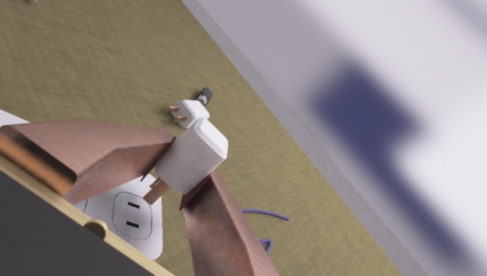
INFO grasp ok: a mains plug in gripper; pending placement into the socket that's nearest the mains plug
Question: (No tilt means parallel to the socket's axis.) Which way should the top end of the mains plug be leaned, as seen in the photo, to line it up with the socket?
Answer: Left
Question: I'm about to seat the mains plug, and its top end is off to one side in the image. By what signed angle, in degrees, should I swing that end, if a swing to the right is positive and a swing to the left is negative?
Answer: -3°
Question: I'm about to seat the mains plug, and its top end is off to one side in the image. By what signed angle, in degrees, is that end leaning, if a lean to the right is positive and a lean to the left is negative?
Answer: 3°
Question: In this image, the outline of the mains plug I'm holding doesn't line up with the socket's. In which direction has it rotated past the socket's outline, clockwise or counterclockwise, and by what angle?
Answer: Clockwise, 23°.
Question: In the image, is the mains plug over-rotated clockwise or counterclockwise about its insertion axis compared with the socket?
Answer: clockwise
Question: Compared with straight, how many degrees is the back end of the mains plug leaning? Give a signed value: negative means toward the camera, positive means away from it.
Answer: +7°
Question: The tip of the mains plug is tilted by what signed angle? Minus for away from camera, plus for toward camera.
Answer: +7°
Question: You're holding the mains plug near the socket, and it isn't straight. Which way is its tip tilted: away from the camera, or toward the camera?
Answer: toward
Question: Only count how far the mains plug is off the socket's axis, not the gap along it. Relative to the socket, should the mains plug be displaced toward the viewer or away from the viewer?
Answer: Toward the viewer
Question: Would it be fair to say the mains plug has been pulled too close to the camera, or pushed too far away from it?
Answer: pushed
